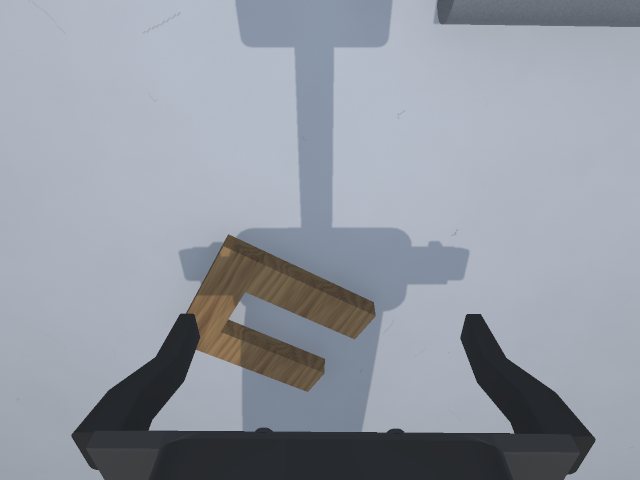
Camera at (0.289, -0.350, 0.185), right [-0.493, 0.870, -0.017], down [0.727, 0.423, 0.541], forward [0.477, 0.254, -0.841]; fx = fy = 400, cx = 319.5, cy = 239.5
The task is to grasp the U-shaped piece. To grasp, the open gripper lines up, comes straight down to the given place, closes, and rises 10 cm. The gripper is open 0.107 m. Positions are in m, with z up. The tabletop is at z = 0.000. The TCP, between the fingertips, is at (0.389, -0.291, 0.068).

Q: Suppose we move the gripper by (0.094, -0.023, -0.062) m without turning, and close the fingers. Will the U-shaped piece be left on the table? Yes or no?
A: No

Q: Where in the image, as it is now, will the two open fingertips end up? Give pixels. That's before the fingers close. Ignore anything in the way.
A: (137, 335) and (306, 335)

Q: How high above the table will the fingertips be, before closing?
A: 0.006 m

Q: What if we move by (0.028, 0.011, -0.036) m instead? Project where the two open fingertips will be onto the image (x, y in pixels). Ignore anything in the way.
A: (216, 318) and (422, 318)

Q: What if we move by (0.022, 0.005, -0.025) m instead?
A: (206, 321) and (426, 321)

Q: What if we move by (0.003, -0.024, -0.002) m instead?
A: (139, 305) and (408, 305)

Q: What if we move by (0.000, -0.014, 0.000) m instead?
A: (164, 313) and (434, 313)

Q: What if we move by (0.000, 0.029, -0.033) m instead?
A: (271, 299) and (489, 299)

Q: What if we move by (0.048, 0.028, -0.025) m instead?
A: (229, 367) and (430, 368)

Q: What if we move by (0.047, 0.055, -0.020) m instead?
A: (273, 391) and (473, 392)

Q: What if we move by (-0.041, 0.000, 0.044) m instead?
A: (204, 352) and (615, 353)
